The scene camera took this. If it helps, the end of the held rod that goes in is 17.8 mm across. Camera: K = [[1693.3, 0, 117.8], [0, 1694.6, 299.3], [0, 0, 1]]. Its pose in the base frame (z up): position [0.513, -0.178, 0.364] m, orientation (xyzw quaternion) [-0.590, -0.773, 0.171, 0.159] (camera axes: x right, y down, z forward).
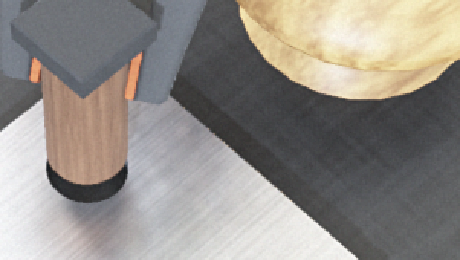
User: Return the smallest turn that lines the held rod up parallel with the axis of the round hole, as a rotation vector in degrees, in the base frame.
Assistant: [-2, 0, 0]
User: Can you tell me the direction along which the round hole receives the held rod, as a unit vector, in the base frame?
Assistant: [0.00, 0.00, -1.00]
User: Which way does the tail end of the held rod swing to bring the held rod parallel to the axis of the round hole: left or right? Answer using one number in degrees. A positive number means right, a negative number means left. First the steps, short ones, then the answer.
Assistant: Tip at [87, 153]
30 mm back along its center line: [85, 73]
If it were straight, that would be at [91, 74]
The difference has a component of 6.2 px left
At about 4.94 px/mm, that's 6.2 / 4.94 = 1.3 mm
Its tail end leans asin(1.3 / 30) = 2° that way, so its tip points right
=> 2
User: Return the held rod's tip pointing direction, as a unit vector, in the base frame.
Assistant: [0.00, 0.04, -1.00]
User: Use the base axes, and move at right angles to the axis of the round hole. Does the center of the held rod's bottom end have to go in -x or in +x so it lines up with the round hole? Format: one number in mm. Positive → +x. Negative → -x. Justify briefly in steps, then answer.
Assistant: Move right ≈ 0.1 mm, along [-0.22, 0.98, 0.00]
Move away from the camera ≈ 0.9 mm, along [-0.98, -0.22, 0.00]
x: 0.1 × -0.22 + 0.9 × -0.98 = -0.9 mm
=> -0.9
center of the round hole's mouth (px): [87, 167]
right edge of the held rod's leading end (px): [120, 154]
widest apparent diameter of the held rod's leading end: 67 px
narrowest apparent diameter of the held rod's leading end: 56 px
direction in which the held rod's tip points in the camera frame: [0.00, 0.46, 0.89]
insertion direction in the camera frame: [-0.04, 0.45, 0.89]
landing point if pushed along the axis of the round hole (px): [86, 170]
